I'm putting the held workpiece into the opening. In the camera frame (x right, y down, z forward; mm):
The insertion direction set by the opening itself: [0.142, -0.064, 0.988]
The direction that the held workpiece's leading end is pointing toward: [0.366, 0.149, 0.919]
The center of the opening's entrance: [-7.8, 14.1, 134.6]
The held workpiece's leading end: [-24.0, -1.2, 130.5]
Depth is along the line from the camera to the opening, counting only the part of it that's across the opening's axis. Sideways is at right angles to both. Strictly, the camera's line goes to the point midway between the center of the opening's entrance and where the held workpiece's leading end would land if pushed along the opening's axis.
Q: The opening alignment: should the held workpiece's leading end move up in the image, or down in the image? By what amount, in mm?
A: Down, 20.5 mm
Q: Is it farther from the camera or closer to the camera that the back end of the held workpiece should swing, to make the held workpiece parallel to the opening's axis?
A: Closer
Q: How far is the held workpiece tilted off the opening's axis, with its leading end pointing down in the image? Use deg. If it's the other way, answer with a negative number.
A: +16
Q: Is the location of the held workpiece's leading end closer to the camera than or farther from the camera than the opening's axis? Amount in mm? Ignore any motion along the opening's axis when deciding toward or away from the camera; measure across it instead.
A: Farther, 8.1 mm
